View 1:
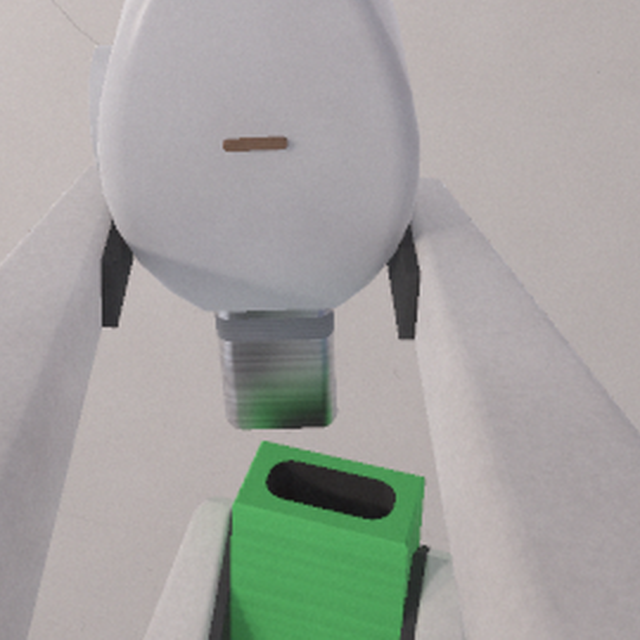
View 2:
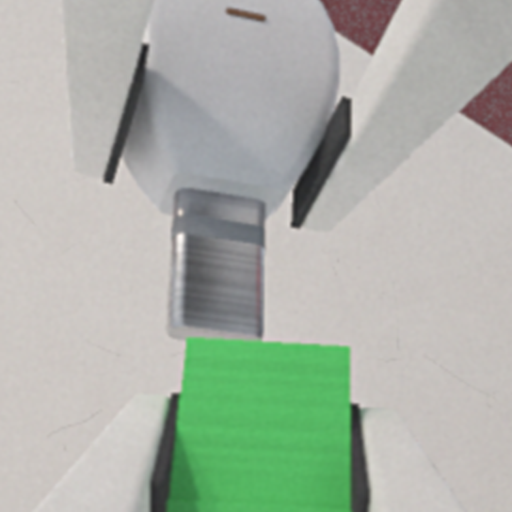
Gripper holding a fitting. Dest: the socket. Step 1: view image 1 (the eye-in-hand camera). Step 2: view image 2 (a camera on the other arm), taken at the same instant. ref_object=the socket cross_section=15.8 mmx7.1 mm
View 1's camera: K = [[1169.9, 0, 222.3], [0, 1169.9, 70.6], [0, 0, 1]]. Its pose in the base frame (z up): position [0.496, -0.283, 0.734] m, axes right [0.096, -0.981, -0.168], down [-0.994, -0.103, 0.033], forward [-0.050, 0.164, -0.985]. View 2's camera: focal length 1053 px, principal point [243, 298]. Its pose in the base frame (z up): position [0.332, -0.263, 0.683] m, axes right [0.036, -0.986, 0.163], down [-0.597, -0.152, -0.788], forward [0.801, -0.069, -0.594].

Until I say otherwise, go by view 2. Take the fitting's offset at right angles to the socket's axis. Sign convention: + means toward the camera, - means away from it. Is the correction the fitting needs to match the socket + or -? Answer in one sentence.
The correction is +.
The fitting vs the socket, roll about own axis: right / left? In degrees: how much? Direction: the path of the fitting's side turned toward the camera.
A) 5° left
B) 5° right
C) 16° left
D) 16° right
D
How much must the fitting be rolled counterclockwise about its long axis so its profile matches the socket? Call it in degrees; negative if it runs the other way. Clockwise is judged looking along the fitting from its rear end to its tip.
-16
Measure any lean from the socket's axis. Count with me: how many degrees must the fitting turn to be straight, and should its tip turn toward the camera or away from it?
7 degrees, toward the camera.
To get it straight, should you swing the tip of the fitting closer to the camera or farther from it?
closer
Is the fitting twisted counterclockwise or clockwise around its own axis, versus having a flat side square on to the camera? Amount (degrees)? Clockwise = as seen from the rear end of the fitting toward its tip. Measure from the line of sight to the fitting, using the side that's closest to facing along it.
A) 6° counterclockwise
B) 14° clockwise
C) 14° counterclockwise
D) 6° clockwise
C
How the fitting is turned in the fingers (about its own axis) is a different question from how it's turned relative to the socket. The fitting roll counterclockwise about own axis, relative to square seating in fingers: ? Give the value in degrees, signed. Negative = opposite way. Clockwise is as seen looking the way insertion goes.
0
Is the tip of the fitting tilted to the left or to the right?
The tip is tilted to the right.
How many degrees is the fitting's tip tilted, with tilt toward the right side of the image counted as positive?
2°
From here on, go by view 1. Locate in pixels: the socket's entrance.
[330, 489]
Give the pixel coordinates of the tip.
[281, 414]
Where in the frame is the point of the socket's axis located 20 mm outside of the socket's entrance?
[336, 352]
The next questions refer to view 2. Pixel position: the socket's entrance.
[267, 363]
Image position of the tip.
[214, 337]
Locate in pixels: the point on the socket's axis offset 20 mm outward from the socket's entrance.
[273, 242]
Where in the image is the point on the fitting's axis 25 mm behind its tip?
[220, 185]
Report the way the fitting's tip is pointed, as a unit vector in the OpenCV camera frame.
[-0.02, 0.90, -0.43]
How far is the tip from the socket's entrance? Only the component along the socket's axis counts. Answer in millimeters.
6.0 mm
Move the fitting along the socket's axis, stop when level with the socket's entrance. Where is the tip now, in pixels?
[211, 375]
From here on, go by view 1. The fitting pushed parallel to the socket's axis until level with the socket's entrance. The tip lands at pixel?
[280, 452]
